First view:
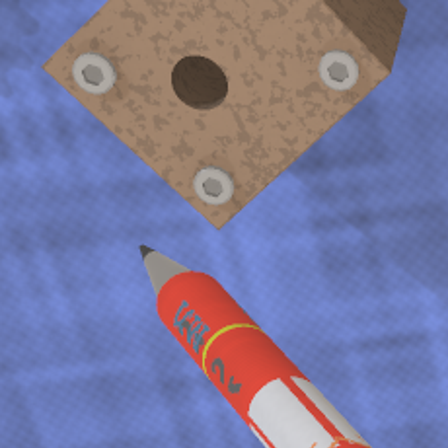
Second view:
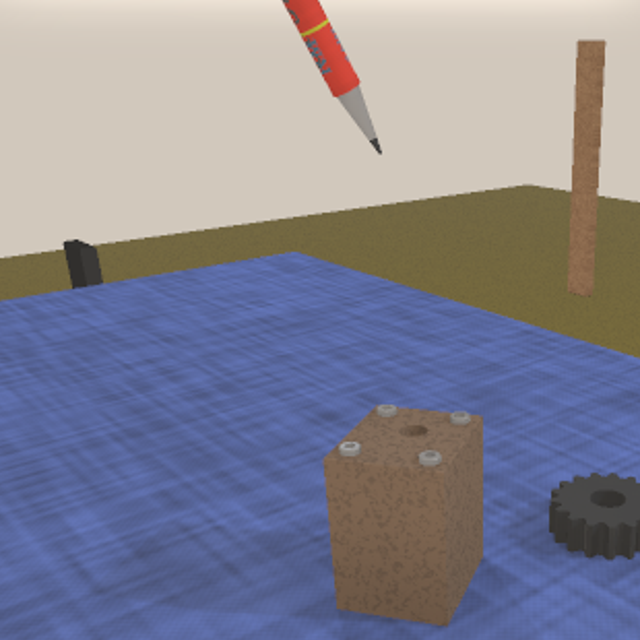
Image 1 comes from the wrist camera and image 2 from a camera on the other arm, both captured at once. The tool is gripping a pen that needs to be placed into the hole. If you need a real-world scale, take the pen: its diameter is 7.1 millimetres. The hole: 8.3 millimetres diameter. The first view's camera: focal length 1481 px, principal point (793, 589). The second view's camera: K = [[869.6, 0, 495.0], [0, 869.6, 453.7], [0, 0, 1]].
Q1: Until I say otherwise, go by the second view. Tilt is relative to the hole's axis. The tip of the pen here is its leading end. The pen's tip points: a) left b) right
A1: b
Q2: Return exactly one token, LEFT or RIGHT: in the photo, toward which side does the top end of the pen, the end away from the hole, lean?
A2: LEFT
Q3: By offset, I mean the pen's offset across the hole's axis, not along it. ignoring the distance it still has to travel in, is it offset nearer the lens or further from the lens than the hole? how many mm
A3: nearer the lens, 3.2 mm
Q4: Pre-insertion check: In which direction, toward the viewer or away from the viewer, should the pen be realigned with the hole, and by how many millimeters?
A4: Away from the viewer, 3.2 mm
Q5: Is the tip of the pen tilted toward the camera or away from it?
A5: away
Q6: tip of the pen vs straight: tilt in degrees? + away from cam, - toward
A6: +11°
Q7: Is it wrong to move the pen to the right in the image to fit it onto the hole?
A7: No
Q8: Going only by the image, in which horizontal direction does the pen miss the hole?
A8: Leftward
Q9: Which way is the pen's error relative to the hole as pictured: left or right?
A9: Left
